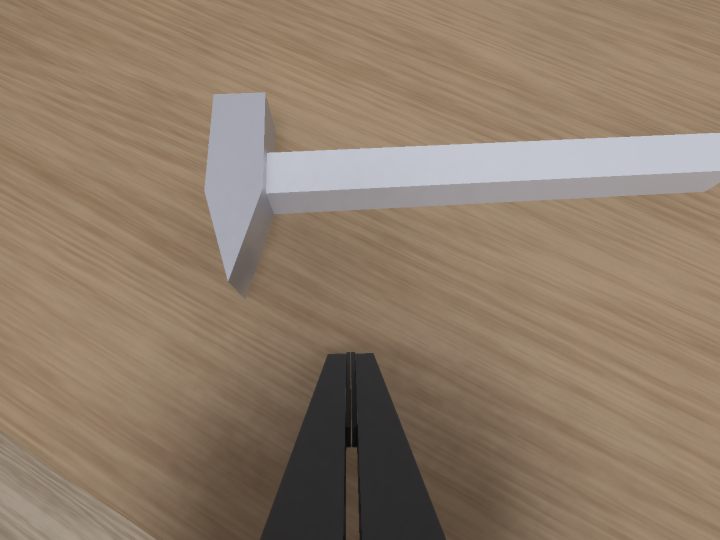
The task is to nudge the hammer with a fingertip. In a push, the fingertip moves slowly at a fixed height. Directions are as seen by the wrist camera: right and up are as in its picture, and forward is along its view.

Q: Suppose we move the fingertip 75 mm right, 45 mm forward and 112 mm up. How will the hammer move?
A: It slides, and turns counterclockwise by about 25° (seen from above).
